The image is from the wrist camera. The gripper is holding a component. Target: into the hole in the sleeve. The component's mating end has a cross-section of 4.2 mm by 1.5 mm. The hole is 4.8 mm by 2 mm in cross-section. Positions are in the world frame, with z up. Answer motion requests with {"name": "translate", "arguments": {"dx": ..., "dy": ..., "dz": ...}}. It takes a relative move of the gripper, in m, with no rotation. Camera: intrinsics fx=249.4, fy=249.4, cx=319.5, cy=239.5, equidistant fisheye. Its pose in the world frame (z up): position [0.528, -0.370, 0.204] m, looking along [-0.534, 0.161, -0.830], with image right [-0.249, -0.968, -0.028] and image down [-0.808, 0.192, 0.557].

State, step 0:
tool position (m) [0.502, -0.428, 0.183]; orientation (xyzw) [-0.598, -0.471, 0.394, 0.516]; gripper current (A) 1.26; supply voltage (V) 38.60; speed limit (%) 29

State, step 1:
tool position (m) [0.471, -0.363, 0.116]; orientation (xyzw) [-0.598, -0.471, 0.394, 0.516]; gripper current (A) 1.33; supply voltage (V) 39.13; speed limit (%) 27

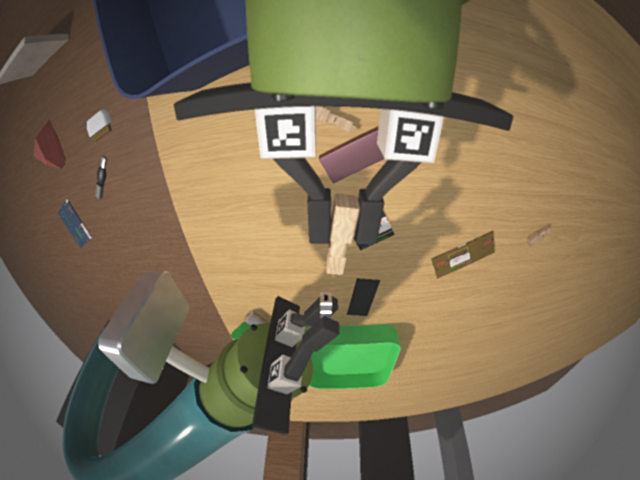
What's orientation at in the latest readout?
[-0.598, -0.471, 0.394, 0.516]
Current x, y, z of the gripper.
[0.471, -0.363, 0.116]
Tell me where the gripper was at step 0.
[0.502, -0.428, 0.183]
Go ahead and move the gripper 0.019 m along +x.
{"name": "translate", "arguments": {"dx": 0.019, "dy": 0.000, "dz": 0.000}}
